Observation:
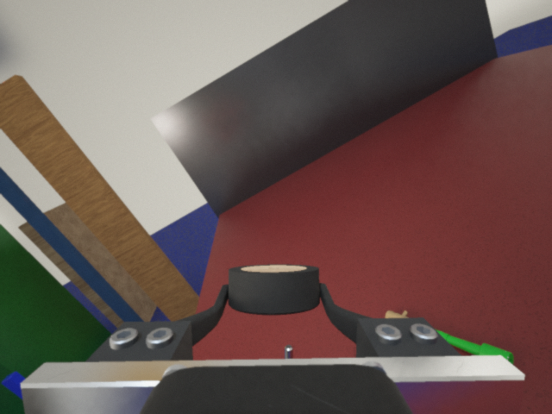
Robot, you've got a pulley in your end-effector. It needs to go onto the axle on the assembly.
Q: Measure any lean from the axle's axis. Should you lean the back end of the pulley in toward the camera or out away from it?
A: toward

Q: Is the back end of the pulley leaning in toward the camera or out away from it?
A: away

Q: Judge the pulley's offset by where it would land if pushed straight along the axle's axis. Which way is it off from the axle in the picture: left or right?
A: Left

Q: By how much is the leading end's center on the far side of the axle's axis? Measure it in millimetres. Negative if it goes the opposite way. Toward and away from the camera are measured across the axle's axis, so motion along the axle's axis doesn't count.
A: 3
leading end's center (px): [274, 303]
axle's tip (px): [288, 346]
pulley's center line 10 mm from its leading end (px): [273, 277]
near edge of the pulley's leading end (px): [272, 315]
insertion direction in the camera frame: [0.01, 0.99, 0.14]
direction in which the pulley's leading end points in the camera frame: [0.01, 0.99, -0.12]
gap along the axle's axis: 16 mm
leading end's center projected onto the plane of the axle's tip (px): [274, 341]
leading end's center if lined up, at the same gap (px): [288, 307]
